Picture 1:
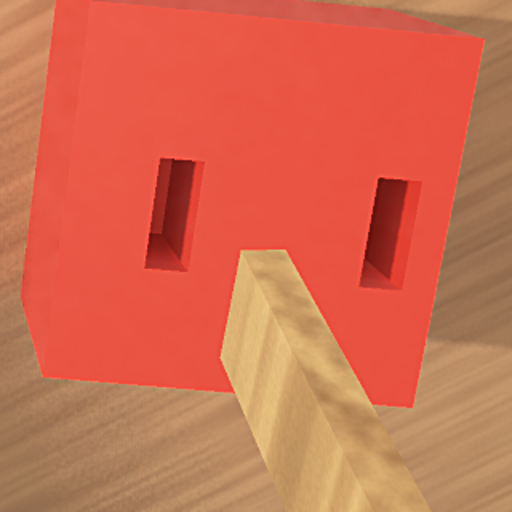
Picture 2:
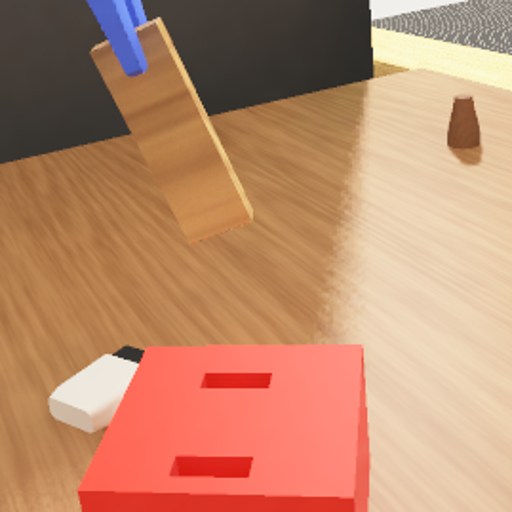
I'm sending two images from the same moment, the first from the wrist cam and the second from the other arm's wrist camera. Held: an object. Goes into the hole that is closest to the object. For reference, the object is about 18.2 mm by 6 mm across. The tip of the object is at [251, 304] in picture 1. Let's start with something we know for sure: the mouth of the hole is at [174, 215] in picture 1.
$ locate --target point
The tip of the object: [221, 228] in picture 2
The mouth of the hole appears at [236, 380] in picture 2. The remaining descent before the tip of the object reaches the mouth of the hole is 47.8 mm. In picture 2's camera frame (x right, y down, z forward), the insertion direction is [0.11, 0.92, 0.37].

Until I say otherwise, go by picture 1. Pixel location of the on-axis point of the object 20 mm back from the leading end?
[300, 405]
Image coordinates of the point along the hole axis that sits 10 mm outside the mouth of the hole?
[187, 232]
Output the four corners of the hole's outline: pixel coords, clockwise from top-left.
[159, 157], [204, 161], [188, 272], [144, 268]
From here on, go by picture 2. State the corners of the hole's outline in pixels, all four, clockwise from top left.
[205, 373], [272, 372], [268, 388], [199, 388]
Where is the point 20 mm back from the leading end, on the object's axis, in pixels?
[189, 164]
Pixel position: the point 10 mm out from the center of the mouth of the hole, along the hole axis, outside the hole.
[232, 350]
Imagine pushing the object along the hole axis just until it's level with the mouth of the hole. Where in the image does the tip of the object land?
[241, 380]
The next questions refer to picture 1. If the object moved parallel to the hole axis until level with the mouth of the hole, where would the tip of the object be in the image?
[175, 207]
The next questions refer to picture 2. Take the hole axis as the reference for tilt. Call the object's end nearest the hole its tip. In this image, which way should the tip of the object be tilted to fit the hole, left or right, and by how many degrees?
Left, 18 degrees
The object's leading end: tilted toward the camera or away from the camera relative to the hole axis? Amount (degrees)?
1° away
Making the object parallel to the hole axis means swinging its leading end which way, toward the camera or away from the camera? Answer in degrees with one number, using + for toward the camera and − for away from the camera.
1
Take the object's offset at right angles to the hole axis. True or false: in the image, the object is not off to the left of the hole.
True
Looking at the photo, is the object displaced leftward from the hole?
No
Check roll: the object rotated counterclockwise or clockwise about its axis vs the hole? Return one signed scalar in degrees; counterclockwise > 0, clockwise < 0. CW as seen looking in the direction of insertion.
4
